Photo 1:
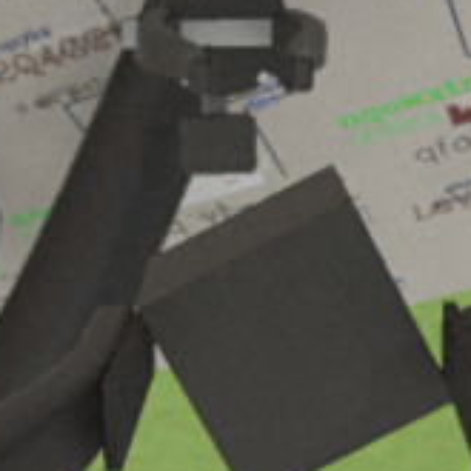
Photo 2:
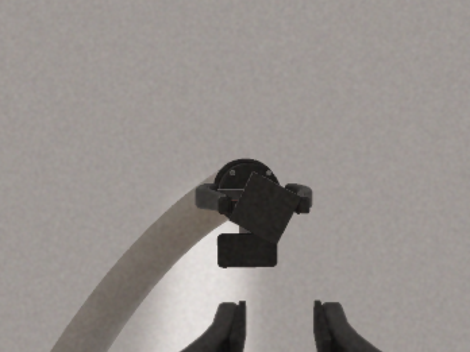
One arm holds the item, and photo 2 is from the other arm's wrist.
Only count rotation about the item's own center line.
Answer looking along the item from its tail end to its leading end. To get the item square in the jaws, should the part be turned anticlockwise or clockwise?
clockwise
